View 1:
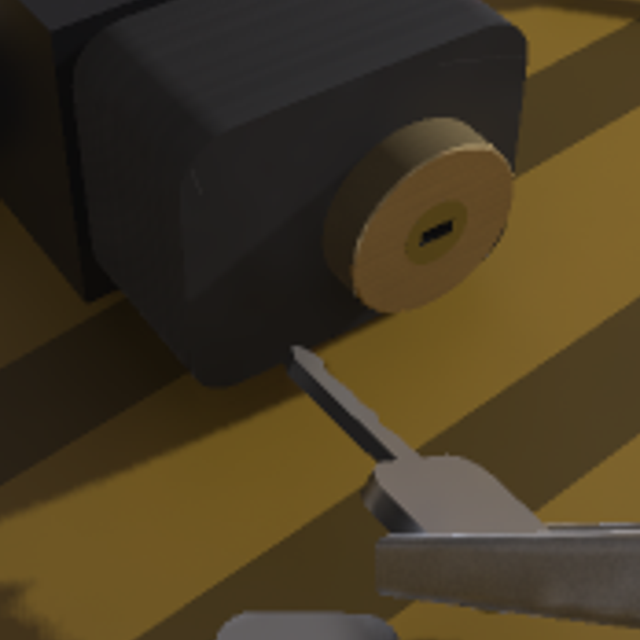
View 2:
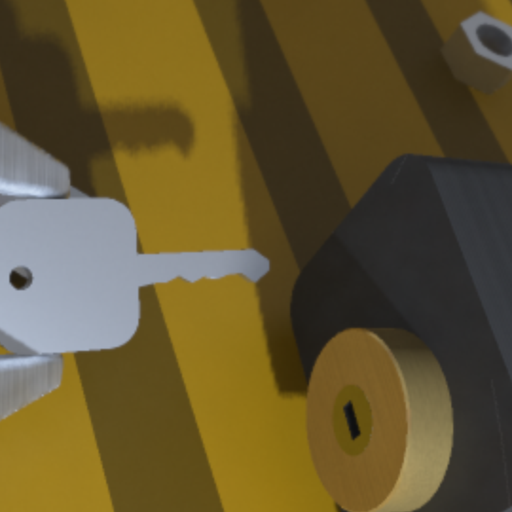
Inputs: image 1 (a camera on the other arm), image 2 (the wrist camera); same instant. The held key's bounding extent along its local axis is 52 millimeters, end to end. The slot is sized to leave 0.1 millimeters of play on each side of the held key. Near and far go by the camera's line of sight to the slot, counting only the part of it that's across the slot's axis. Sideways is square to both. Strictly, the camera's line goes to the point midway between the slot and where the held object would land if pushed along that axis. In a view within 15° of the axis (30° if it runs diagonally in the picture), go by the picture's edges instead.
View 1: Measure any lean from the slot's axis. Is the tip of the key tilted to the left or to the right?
The tip is tilted to the left.

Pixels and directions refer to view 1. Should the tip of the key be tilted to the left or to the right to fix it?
The tip should be tilted to the right.

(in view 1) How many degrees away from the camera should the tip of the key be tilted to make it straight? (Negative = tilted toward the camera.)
4°

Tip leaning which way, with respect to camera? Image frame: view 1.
Toward the camera.

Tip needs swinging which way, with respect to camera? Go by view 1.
Away from the camera.

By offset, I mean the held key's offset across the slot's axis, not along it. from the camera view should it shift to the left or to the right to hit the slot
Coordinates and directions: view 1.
to the right

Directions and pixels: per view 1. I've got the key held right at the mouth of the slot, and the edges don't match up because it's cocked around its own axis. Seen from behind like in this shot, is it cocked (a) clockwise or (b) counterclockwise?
a

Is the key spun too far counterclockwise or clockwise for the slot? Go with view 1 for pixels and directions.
Clockwise
